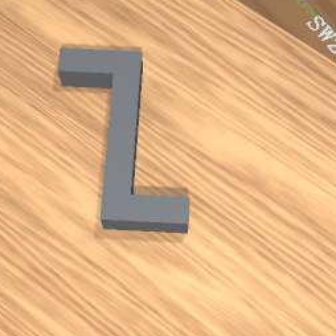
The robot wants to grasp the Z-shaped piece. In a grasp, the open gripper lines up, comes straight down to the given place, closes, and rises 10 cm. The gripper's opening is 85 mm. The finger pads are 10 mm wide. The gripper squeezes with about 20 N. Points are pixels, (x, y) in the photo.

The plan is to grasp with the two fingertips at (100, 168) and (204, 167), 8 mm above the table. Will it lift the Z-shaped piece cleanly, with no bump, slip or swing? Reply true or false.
true
